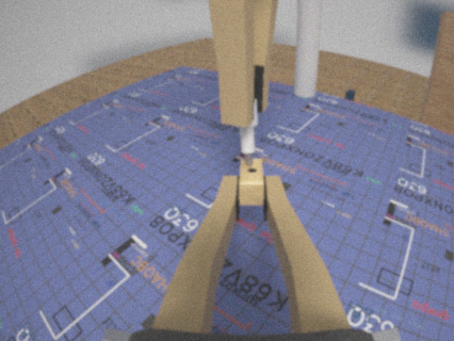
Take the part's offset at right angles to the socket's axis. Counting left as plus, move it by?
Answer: -2 mm
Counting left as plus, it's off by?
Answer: 2 mm
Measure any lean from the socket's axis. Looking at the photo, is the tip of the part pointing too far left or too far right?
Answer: It's pointing too far right.
